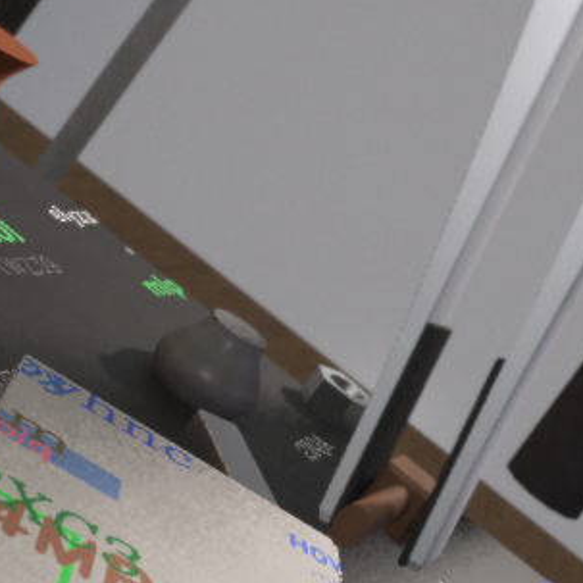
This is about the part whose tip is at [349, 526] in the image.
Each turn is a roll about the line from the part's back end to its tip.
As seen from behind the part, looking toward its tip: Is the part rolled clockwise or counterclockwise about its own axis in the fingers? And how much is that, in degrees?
Counterclockwise, 11 degrees
